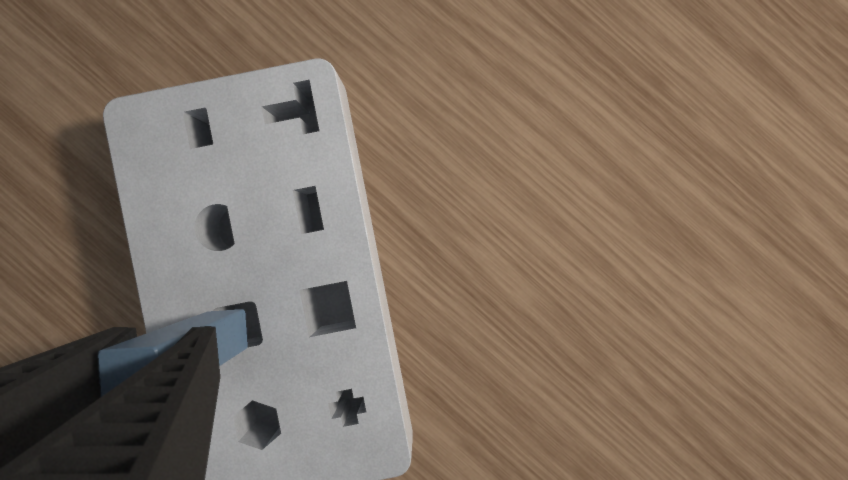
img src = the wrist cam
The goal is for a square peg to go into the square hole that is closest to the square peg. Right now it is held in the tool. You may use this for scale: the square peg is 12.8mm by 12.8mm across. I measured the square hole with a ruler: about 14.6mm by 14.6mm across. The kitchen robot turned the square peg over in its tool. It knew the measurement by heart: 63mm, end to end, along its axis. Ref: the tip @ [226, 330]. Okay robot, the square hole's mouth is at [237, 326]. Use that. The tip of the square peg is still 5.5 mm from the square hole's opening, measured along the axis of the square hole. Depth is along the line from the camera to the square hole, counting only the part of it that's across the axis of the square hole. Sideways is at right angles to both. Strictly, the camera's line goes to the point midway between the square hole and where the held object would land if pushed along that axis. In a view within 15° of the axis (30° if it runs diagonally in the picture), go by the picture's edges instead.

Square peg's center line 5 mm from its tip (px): [221, 333]
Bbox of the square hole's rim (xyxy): [211, 300, 263, 352]
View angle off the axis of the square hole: 19°
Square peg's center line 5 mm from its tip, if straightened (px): [221, 333]
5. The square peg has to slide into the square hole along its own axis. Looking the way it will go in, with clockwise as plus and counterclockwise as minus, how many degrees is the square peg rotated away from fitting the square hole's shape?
+7°
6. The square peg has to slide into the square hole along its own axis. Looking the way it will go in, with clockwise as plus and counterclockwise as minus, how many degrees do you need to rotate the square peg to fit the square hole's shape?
-7°
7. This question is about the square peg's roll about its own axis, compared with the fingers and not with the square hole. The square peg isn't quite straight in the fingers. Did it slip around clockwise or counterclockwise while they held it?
It slipped around counterclockwise, 3 degrees.
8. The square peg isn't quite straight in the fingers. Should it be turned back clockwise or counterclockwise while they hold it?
It should be turned back clockwise, 3 degrees.
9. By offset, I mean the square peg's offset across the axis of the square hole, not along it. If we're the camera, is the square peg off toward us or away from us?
away from us
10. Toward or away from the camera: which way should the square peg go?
Toward the camera
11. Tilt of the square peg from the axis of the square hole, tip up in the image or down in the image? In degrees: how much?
0°
